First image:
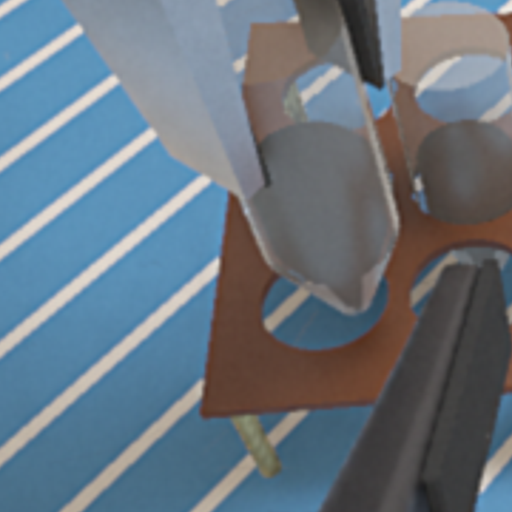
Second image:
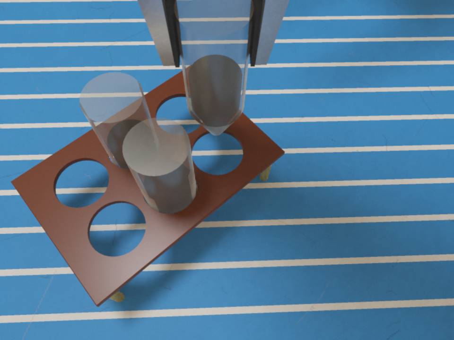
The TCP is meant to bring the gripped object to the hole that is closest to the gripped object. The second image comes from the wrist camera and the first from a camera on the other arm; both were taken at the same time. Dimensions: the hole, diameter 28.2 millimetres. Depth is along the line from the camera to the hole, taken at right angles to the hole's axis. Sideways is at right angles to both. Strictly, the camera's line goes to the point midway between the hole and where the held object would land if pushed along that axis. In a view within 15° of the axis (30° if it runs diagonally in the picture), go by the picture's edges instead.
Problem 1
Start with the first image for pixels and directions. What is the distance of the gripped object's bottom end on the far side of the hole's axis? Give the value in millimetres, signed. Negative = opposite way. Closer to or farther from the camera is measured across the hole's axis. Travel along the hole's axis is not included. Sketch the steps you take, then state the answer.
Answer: The first image: lower end at (354, 302), hole at (324, 297)
The second image: lower end at (216, 130), hole at (217, 151)
Let g be the gap along the axis, d the offset away from the first image's camera, and s the offset to the right in the first image
s ≈ 5.6 mm
In the first image it looks -3.0 mm out along the axis: 0.62 g + 0.78 d - 0.01 s = -3.0
In the second image it looks 11.4 mm out along the axis: 0.48 g - 0.74 d + 0.46 s = 11.4
Solving: g = 5.6 mm, d = -8.3 mm
Answer: -8.3
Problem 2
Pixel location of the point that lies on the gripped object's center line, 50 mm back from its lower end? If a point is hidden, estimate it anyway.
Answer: (300, 146)
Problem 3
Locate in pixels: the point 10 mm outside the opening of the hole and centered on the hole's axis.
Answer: (314, 270)
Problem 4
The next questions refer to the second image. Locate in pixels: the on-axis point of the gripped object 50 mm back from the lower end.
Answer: (215, 66)
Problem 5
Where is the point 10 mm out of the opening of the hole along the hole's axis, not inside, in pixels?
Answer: (217, 142)
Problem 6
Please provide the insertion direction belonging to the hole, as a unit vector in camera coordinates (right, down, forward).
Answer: [-0.02, 0.43, 0.90]
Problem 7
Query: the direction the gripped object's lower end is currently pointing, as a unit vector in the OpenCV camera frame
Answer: [-0.02, 0.43, 0.90]
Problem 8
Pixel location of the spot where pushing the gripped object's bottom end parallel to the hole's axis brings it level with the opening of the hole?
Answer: (216, 135)
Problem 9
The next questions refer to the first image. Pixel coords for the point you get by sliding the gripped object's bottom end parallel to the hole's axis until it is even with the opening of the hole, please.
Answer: (359, 316)
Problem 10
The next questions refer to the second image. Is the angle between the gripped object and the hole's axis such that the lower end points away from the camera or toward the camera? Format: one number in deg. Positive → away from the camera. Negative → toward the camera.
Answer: 0
